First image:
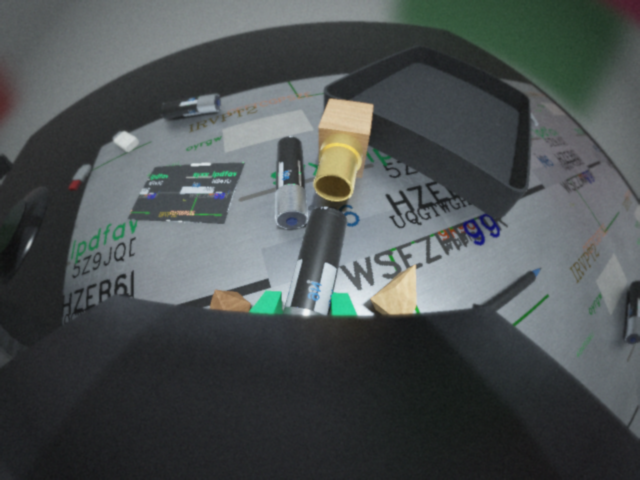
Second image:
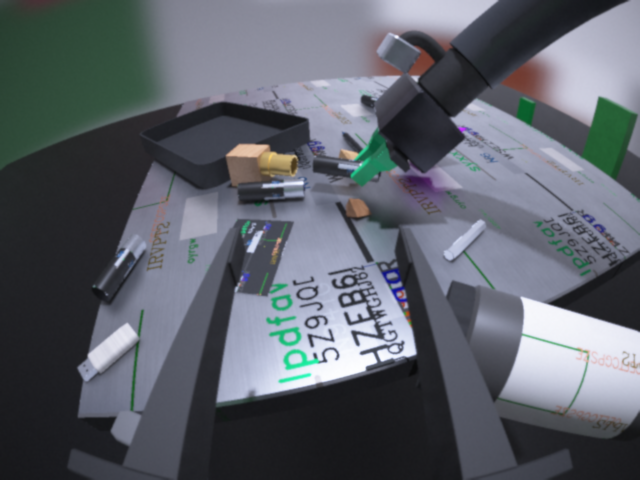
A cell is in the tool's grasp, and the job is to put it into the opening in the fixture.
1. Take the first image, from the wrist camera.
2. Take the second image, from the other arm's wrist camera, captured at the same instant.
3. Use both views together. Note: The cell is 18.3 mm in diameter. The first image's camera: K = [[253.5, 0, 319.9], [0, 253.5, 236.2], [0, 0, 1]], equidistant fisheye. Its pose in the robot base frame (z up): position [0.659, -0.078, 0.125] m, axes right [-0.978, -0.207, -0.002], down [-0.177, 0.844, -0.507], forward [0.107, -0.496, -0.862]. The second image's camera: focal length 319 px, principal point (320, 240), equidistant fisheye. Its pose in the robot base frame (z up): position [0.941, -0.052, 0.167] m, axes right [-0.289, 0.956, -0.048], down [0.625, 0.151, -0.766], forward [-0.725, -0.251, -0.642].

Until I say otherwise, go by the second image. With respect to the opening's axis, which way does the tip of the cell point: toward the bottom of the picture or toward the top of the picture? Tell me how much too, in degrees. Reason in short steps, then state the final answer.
Tip at (314, 163)
50 mm back along its center line: (364, 170)
If it were straight, that would be at (364, 168)
The difference has a component of 2.1 px toward the bottom of the picture
At about 1.03 px/mm, that's 2.1 / 1.03 = 2.0 mm
Its rear end leans asin(2.0 / 50) = 2° that way, so its tip points toward the top of the picture
So: 2° up
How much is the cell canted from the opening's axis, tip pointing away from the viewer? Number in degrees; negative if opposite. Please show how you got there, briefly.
If it were straight, the cell would be seen about 73° from end-on
It's seen about 74° from end-on
Its rear end leans 74 - 73 = 1° away from the viewer, so its tip points toward the viewer
So: -1
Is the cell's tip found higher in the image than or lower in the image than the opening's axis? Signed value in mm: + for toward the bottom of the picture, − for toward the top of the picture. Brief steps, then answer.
Tip at (314, 163), opening at (294, 166)
Gap along the axis ≈ 21.9 mm
Pushed straight in, it lands at (294, 162)
Its miss has a component of 3.9 px toward the top of the picture
Scale that way ≈ 0.97 px/mm
Offset = 3.9 / 0.97 = 4.0 mm
So: -4.0
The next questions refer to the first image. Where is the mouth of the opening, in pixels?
(332, 188)
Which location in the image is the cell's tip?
(328, 217)
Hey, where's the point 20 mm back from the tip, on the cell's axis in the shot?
(319, 255)
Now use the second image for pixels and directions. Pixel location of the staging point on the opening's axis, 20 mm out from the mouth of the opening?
(312, 167)
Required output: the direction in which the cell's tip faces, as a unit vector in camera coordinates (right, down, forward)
[-0.96, -0.19, 0.23]
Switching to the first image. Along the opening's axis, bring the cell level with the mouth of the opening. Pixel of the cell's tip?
(336, 184)
